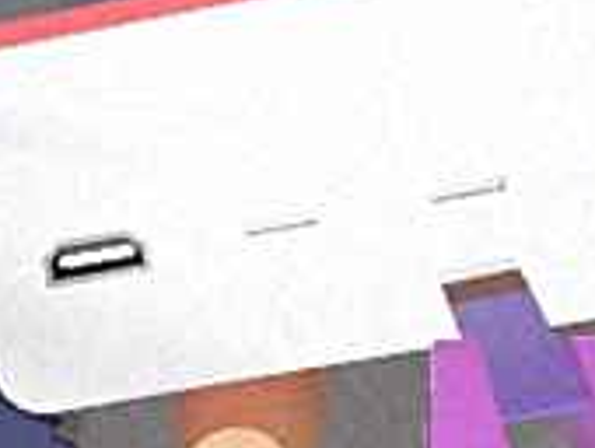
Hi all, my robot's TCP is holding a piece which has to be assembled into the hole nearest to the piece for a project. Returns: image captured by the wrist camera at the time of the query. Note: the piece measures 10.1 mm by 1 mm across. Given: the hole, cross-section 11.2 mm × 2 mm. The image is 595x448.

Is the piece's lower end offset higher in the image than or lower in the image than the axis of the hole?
Lower

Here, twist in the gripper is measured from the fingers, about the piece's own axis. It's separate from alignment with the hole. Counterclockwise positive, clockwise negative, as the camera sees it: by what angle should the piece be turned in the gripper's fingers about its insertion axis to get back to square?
-12°

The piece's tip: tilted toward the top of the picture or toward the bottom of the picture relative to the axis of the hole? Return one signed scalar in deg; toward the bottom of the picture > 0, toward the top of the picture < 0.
-11

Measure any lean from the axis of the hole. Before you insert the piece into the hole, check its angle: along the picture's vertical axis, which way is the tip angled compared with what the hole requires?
Up

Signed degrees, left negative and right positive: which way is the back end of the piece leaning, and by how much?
+3°

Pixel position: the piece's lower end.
[475, 266]

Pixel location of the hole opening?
[467, 189]

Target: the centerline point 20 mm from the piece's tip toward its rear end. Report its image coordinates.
[507, 338]

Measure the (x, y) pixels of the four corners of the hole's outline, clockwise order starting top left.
[428, 190], [503, 176], [505, 189], [430, 203]

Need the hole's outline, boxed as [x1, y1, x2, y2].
[428, 176, 505, 203]

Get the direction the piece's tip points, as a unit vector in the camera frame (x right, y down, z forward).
[0.01, -0.26, 0.96]

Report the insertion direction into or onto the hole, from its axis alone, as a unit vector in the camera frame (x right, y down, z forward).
[0.06, -0.08, 1.00]

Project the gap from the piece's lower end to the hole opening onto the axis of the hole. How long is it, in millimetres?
Can't tell exactly from nearly end-on: roughly 16 to 36 mm. A look from the side would settle it.

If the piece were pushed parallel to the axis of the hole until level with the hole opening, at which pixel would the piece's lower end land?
[452, 228]

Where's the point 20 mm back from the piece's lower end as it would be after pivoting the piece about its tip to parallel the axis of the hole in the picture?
[499, 306]
